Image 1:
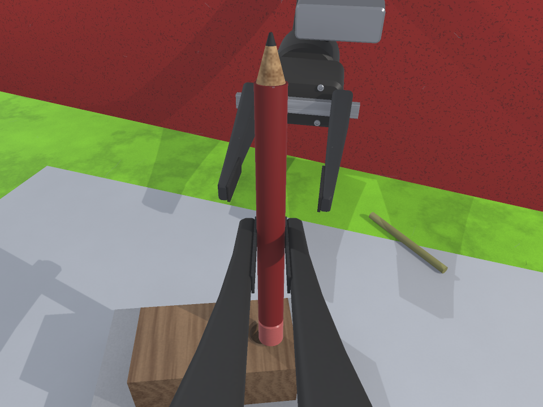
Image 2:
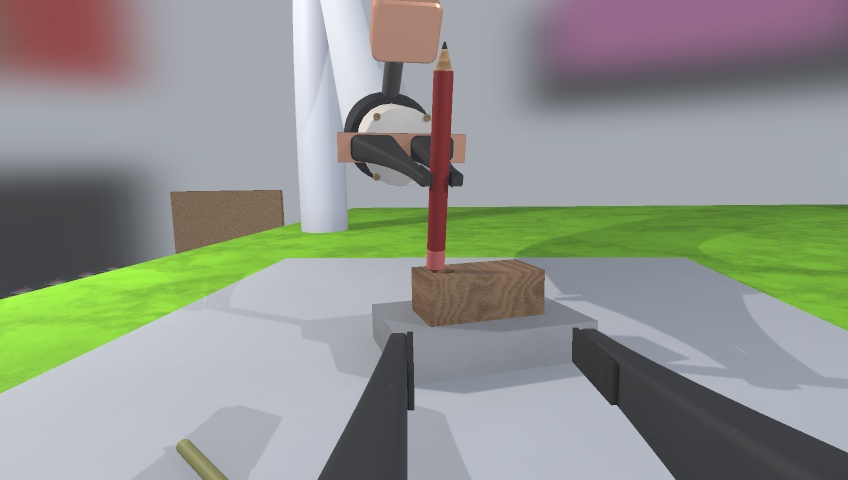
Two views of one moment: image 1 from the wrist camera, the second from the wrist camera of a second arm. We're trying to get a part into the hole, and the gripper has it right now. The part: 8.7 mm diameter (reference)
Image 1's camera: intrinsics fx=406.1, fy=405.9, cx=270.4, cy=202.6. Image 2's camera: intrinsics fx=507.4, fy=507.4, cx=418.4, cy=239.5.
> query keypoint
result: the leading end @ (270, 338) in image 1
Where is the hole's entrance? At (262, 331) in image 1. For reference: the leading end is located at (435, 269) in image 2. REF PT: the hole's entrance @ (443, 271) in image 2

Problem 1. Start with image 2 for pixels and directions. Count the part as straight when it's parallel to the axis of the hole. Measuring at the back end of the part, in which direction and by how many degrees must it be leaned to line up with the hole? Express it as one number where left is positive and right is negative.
+3°
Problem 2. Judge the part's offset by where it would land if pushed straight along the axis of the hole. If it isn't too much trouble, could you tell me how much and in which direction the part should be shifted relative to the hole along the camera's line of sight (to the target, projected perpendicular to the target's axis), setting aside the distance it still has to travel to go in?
2.6 mm toward the camera
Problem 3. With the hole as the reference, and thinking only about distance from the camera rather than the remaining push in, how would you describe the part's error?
Further from the camera than the target
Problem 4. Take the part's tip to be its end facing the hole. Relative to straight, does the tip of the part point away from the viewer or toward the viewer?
away
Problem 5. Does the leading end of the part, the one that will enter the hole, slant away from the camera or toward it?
away
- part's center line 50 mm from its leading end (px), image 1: (270, 219)
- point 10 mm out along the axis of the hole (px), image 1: (262, 314)
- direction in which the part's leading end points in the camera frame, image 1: [0.00, 0.88, 0.48]
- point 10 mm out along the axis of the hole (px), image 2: (442, 250)
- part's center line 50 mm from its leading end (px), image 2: (439, 164)
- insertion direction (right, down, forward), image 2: [0.02, 0.99, 0.14]
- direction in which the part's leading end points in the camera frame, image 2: [-0.03, 0.96, 0.29]
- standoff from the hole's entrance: 0.7 mm
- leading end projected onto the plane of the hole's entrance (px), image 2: (435, 270)
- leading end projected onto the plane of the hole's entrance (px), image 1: (270, 339)
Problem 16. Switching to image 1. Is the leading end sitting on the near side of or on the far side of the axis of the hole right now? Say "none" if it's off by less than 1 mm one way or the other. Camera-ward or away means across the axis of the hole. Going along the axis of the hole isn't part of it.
near side
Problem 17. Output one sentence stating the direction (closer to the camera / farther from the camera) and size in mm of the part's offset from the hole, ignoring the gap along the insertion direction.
The part is 3.3 mm closer to the camera.
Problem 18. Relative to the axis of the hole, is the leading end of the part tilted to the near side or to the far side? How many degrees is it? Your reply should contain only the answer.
near side, 9°
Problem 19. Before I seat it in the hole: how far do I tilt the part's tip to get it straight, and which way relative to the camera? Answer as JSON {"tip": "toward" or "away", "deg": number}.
{"tip": "away", "deg": 9}
